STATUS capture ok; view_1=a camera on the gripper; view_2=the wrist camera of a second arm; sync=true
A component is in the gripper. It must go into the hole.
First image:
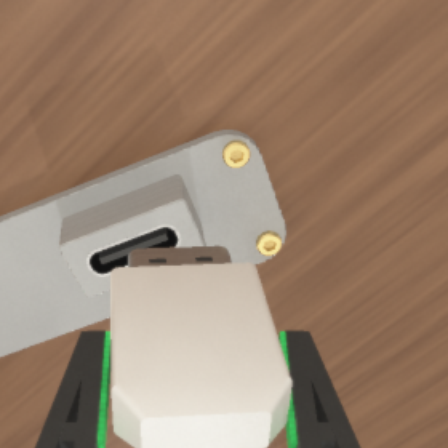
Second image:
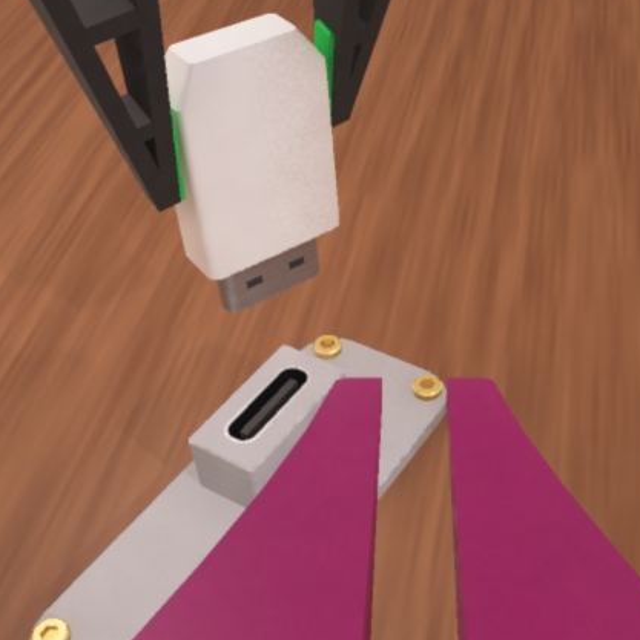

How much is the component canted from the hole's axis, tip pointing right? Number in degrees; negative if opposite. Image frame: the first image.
-1
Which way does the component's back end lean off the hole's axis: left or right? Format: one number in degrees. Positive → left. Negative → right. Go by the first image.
-1
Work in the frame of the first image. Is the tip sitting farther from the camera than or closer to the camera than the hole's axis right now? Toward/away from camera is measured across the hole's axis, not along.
Closer
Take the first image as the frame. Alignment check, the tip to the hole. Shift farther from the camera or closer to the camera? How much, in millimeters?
Farther, 8.7 mm
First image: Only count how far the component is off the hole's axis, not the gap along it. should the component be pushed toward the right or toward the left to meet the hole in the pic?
toward the left
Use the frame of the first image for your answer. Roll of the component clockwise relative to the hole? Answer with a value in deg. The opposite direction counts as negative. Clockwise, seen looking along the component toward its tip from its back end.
22
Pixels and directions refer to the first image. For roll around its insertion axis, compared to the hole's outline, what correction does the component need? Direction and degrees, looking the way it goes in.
Counterclockwise 22°
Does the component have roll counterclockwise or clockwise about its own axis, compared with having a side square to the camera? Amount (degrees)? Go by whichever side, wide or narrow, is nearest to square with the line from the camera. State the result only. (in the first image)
Clockwise, 8°
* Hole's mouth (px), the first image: (133, 250)
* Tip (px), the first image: (178, 258)
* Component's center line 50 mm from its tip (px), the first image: (205, 429)
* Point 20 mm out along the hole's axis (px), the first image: (135, 299)
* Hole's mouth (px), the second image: (268, 403)
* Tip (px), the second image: (271, 287)
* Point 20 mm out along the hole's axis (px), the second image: (254, 328)
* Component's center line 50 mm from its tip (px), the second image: (234, 43)
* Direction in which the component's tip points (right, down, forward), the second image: [0.02, 0.72, 0.70]
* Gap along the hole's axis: 19.1 mm
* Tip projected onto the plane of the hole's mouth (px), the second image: (283, 358)
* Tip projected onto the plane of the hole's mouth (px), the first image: (172, 214)
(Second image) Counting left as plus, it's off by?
-4.4 mm
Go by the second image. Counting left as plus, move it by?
4.4 mm
